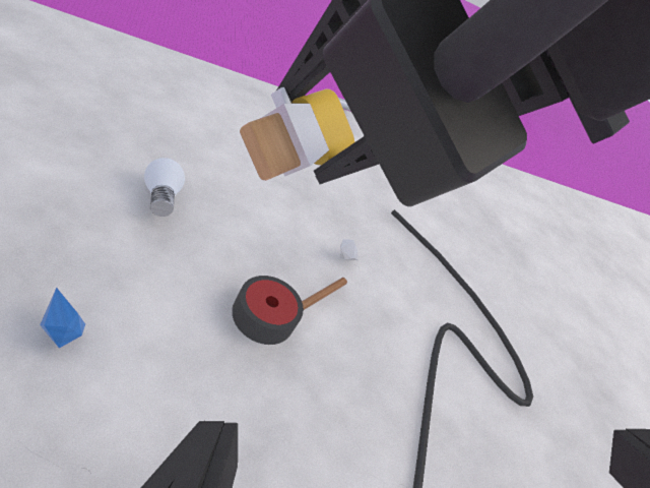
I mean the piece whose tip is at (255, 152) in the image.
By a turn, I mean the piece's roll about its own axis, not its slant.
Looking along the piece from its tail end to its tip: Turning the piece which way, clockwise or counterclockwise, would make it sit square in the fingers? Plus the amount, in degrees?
clockwise, 8°
